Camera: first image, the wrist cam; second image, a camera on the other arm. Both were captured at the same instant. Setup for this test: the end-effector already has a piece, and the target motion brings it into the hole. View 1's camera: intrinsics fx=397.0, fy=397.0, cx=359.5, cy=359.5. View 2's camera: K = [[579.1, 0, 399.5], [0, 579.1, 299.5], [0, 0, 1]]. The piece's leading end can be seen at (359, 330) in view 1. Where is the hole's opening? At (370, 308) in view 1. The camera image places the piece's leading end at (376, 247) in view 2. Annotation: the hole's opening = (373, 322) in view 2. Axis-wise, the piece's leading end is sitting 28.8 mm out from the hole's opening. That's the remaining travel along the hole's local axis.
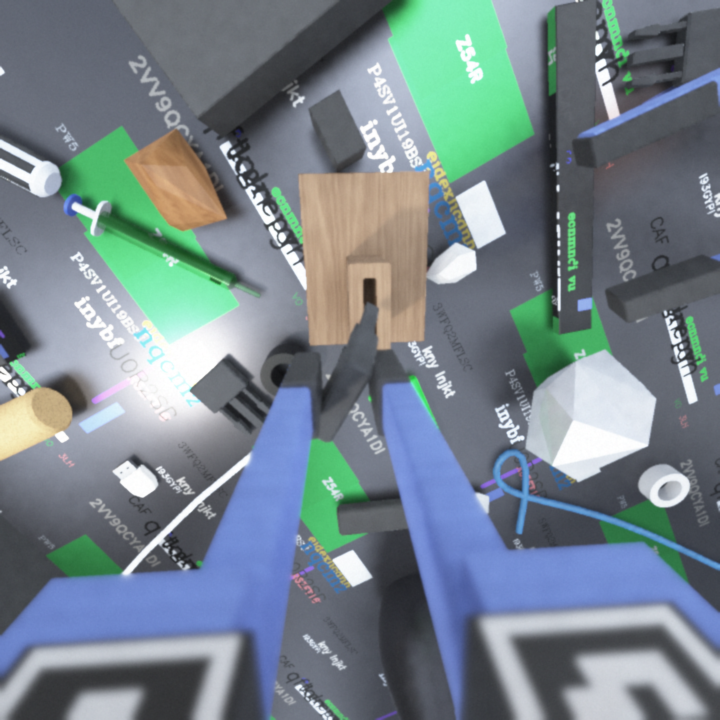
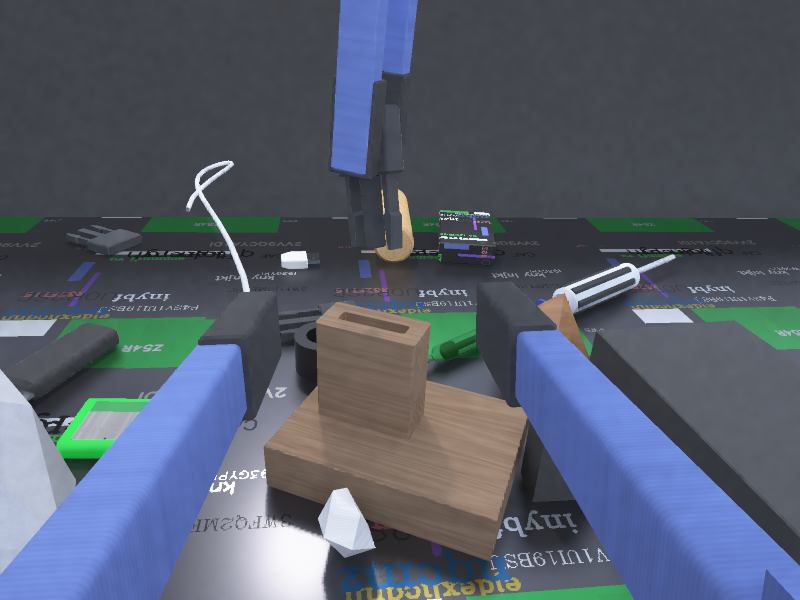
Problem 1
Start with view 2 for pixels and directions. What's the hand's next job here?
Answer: Tilt the piece's rear end 7° right and 15° towards the camera, pivoting on its tip. Twist it 27° counterclockwise, as seen from its rear end. Shift the piece 7 mm towards the camera. Then push it straight in.
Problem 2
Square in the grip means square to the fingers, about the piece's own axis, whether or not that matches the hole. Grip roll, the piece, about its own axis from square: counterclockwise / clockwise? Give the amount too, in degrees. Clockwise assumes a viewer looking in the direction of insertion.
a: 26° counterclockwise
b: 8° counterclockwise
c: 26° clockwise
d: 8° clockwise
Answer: c
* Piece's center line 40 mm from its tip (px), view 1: (342, 388)
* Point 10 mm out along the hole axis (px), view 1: (371, 313)
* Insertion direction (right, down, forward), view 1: [-0.05, -0.33, 0.94]
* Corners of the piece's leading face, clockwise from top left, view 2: (351, 246), (362, 244), (403, 247), (392, 250)
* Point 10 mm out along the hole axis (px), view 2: (374, 299)
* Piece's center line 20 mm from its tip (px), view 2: (371, 193)
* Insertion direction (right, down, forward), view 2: [-0.04, 0.89, 0.46]
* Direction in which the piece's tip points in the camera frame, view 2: [0.08, 0.97, 0.22]
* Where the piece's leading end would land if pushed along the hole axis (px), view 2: (374, 314)
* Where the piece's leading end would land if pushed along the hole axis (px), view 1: (356, 314)
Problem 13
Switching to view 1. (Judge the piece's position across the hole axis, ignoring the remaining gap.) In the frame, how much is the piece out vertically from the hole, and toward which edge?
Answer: 2 mm, toward the bottom edge
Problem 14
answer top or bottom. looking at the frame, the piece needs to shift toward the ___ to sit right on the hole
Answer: top
